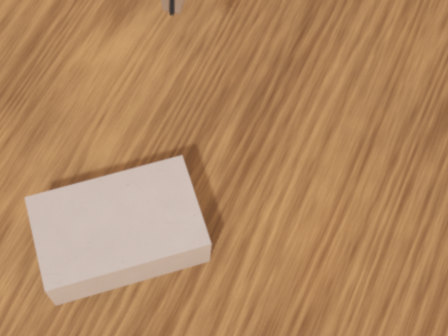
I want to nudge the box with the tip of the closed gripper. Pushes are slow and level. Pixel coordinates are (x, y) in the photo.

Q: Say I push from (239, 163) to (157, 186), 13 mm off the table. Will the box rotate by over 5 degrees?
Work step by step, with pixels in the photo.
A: In the photo, it goes mostly left.
The center of mass is at (119, 230).
The push's line passes above the center of mass.
Pushing left, above the center of mass, turns it counterclockwise.
Answer: Yes.
